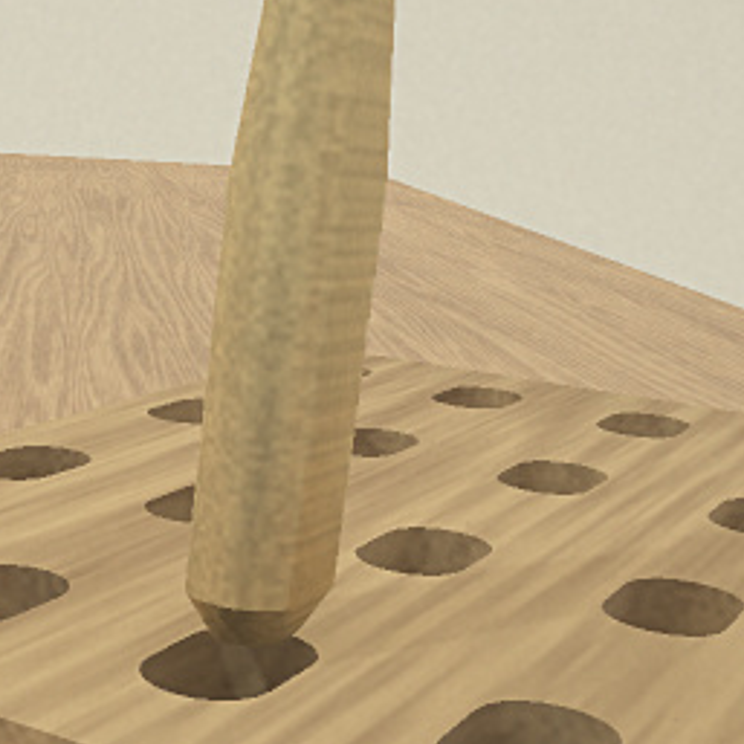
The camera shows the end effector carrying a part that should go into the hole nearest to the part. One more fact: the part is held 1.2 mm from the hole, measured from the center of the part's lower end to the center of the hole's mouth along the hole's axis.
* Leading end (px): (255, 630)
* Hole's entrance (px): (230, 661)
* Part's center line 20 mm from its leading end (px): (283, 397)
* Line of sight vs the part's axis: 73 degrees
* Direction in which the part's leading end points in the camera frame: [-0.08, 0.95, 0.29]
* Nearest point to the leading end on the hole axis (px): (231, 647)
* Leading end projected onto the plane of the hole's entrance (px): (254, 643)
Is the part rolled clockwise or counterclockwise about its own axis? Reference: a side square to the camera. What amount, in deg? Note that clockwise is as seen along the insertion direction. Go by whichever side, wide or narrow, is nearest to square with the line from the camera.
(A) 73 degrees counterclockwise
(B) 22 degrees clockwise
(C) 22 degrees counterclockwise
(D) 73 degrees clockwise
B
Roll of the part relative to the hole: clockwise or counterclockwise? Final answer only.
Counterclockwise
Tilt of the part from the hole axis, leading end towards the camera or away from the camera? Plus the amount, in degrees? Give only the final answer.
3 degrees towards
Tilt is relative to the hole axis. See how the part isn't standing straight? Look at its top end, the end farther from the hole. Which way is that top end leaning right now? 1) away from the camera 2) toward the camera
1
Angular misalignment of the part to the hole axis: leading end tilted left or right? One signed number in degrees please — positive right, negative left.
-1
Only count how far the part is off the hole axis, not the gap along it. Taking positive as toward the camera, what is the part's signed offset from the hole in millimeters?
-4.7 mm
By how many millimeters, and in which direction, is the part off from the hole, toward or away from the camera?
4.7 mm away from the camera
